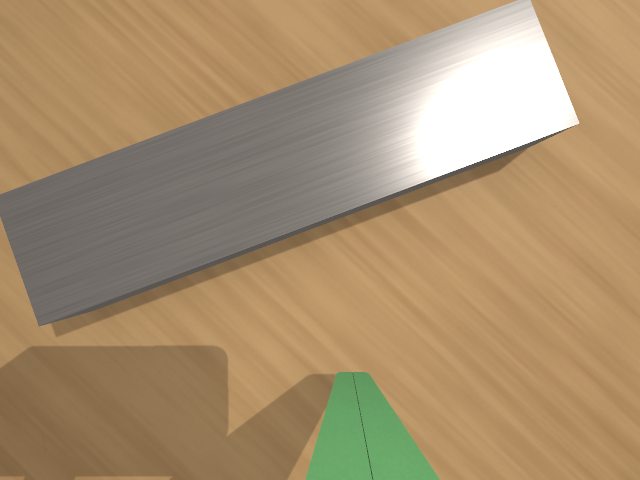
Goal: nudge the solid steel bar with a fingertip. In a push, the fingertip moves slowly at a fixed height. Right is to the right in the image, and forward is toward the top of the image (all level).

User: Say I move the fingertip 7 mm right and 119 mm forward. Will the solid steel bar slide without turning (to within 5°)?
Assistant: No

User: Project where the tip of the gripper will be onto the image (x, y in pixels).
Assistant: (372, 11)

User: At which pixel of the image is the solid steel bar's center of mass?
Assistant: (289, 169)
